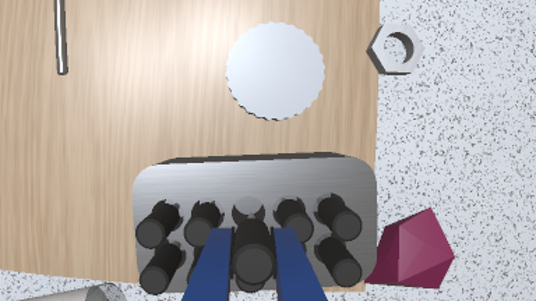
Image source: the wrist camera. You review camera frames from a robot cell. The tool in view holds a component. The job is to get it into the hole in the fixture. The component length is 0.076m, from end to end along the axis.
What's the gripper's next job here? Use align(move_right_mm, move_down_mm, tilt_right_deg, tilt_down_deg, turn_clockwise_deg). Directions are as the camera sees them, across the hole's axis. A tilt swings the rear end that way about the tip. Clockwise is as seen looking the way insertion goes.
align(-1.1, 1.1, 0, 0, 0)
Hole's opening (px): (248, 213)
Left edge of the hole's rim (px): (231, 213)
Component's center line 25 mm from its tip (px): (251, 226)
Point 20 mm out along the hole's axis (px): (248, 221)
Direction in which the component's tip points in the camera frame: [0.00, -0.07, 1.00]
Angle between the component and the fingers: 18 degrees

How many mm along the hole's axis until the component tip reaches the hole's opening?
Unclear from nearly end-on: roughly 7 to 29 mm. A look from the side would help.
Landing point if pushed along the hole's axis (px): (251, 210)
